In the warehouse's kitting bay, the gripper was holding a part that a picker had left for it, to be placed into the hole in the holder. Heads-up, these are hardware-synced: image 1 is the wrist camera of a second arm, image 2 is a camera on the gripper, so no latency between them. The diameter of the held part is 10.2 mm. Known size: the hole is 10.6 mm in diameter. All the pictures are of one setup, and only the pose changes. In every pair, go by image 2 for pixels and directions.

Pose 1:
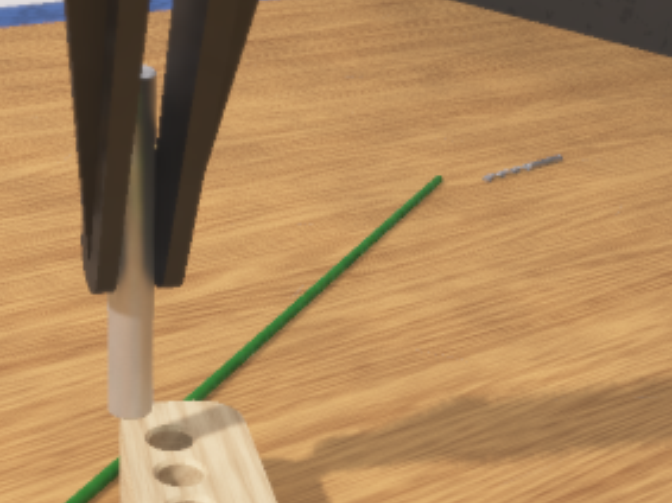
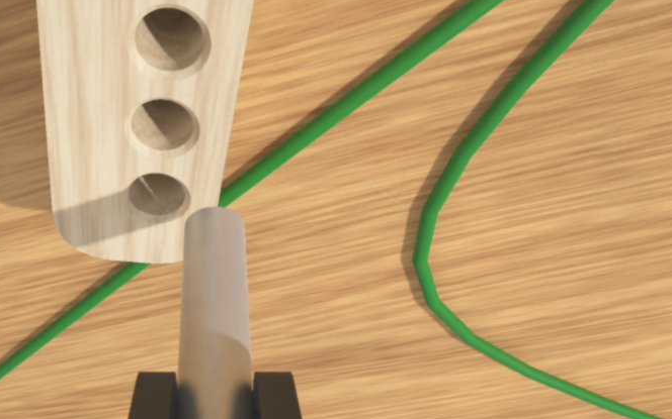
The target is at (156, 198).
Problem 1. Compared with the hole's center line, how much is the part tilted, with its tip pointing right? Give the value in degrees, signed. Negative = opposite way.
0.0
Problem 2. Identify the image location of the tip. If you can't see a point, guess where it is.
(214, 226)
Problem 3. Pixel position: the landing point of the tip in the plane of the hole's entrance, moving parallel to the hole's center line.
(214, 186)

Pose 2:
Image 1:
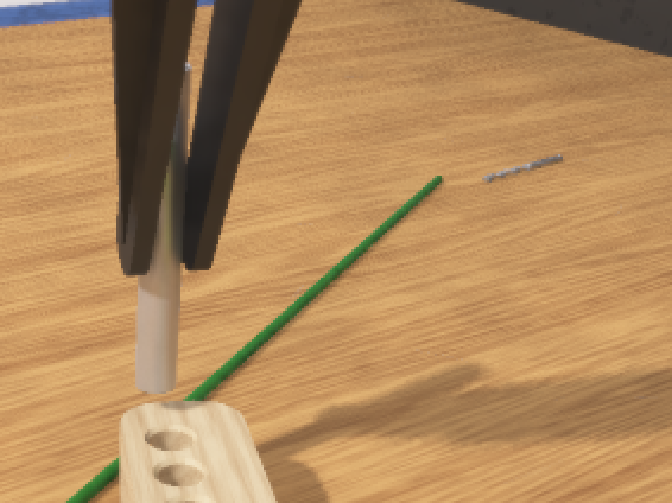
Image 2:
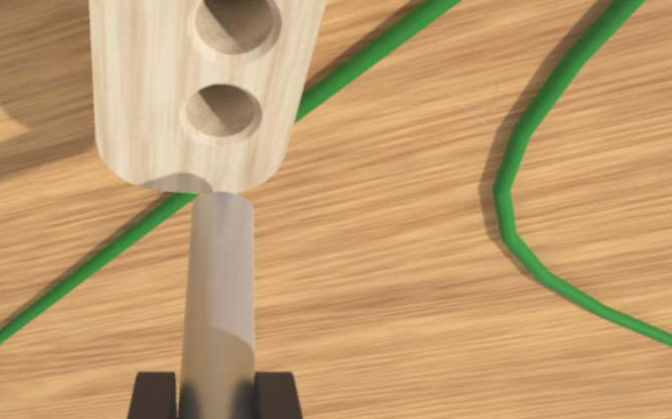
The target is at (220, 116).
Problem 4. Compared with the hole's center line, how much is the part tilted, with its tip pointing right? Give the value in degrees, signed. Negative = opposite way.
1.8
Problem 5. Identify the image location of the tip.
(222, 209)
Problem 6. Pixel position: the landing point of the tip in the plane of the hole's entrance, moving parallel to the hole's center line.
(222, 181)
